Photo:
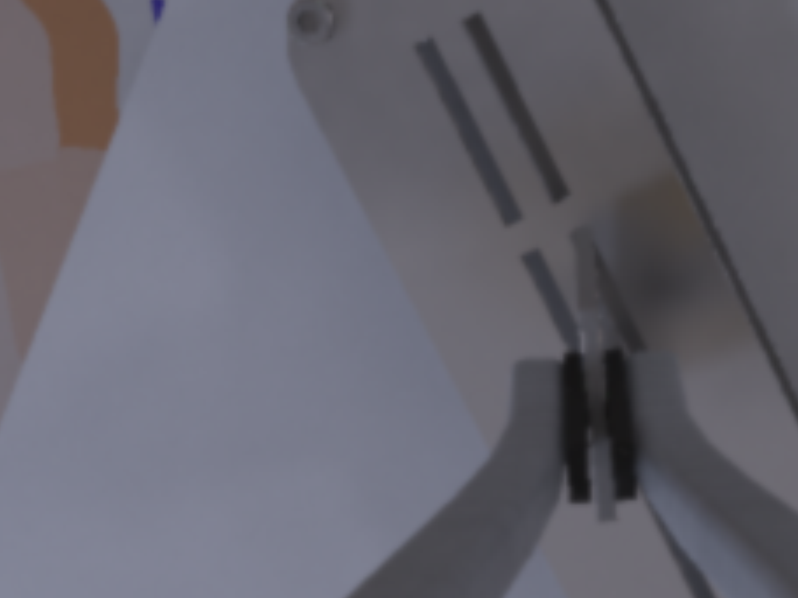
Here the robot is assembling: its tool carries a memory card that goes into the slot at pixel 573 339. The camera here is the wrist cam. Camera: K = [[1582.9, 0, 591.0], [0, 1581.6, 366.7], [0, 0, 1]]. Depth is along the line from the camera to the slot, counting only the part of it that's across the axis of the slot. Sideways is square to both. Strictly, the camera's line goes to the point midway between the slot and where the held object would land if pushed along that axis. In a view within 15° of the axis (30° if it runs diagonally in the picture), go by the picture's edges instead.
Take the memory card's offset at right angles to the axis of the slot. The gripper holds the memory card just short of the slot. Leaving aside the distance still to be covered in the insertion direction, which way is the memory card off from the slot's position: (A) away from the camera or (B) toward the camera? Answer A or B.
B

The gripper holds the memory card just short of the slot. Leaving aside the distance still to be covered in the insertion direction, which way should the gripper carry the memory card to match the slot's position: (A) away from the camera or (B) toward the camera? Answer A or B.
A

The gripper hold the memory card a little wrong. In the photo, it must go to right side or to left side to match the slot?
Left side

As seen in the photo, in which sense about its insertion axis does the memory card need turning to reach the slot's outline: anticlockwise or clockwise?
anticlockwise

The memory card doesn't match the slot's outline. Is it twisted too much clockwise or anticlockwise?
clockwise

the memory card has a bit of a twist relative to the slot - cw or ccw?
cw

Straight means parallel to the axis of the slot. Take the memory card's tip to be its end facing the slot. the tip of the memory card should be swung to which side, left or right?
right
